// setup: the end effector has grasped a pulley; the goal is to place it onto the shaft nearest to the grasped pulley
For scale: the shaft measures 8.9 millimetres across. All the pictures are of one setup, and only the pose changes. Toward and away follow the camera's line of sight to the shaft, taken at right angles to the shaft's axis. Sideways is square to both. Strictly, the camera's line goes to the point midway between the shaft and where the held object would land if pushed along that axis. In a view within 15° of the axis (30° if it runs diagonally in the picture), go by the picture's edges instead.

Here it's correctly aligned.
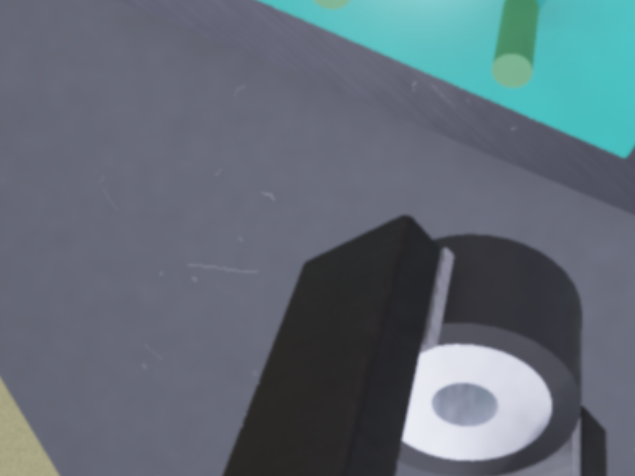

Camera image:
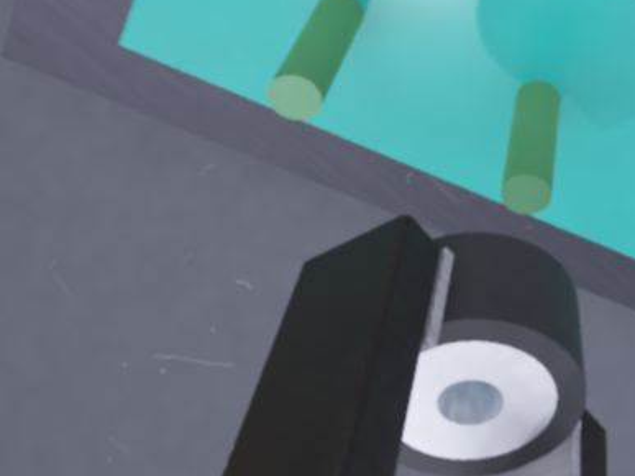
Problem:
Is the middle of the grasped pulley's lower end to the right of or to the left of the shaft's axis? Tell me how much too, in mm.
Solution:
6 mm left
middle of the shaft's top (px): (526, 195)

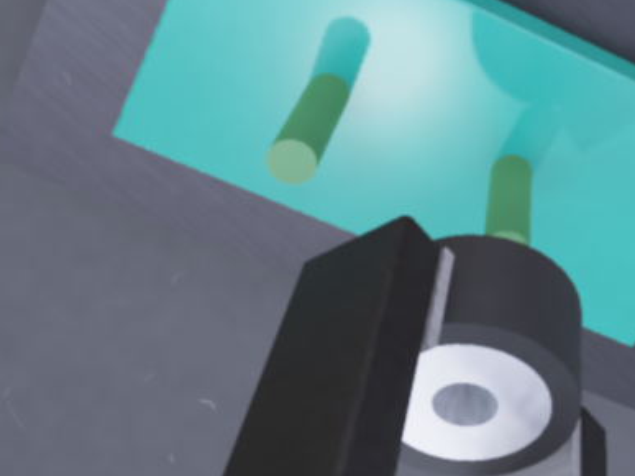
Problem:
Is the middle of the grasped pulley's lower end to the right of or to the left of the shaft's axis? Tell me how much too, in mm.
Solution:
4 mm left
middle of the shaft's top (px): (505, 251)

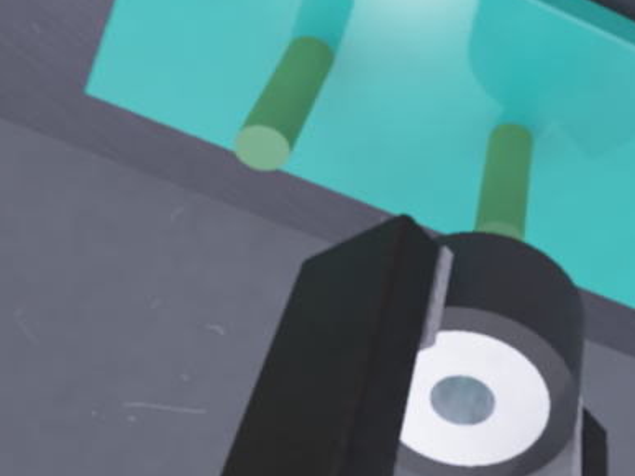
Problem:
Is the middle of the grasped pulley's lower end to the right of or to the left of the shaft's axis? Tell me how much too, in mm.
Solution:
1 mm left
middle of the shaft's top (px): (498, 241)

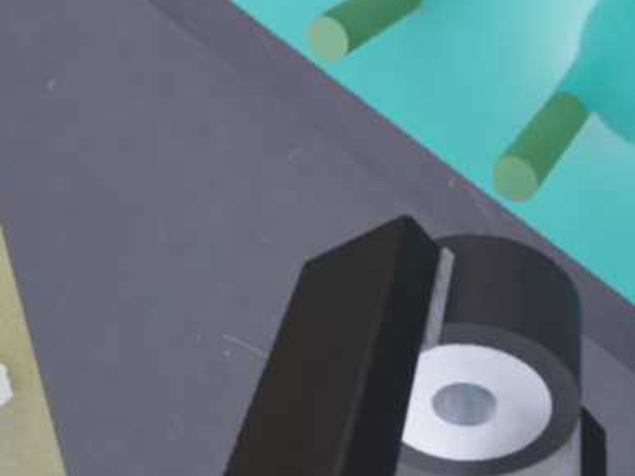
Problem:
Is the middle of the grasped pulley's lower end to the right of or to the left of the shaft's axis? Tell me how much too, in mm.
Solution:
8 mm right
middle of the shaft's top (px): (513, 179)

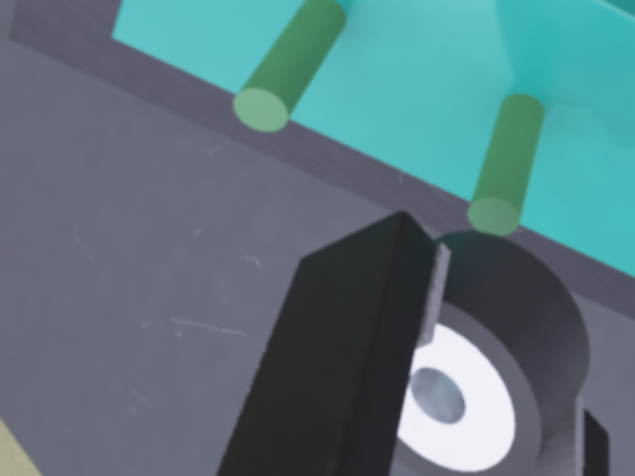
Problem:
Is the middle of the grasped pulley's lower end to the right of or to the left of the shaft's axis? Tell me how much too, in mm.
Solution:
5 mm right
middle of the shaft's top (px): (493, 217)

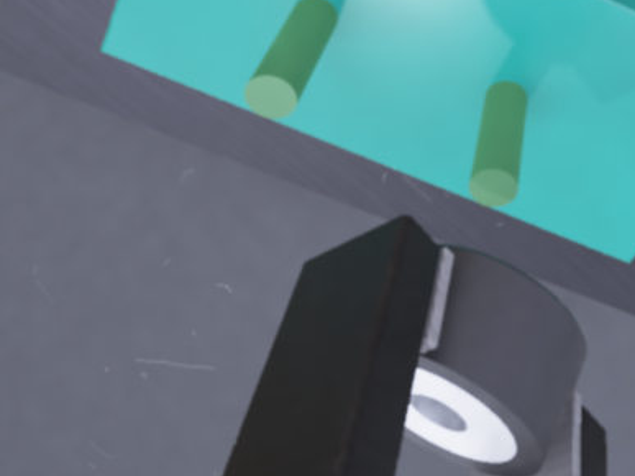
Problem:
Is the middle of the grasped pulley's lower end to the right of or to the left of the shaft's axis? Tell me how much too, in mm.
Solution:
2 mm right
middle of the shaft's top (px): (493, 188)

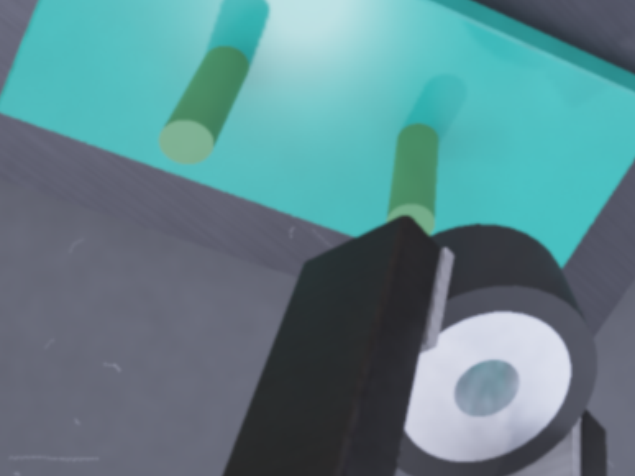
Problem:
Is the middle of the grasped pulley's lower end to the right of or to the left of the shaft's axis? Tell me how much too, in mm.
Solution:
10 mm right
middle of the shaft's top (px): (410, 223)
